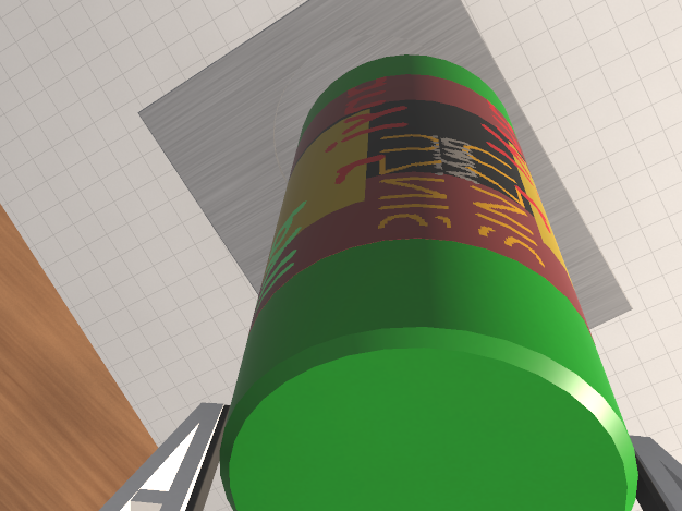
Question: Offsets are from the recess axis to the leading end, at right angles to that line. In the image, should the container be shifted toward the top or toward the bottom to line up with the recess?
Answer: Toward the top
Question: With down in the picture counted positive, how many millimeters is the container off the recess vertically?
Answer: 2.6 mm
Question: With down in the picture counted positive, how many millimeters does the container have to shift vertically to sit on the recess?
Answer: -2.6 mm
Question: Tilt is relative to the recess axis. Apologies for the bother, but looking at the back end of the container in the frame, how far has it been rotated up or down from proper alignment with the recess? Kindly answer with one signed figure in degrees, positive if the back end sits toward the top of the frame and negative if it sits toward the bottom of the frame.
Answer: -14.1°
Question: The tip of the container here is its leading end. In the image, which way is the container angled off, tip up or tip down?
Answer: Tip up
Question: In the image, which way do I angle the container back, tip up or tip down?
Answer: Tip down
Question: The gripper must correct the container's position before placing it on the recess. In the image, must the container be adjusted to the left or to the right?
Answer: To the left
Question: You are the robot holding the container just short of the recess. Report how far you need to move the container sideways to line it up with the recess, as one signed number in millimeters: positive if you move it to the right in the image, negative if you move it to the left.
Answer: -9.7 mm
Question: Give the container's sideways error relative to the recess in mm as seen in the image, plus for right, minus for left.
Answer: +9.7 mm
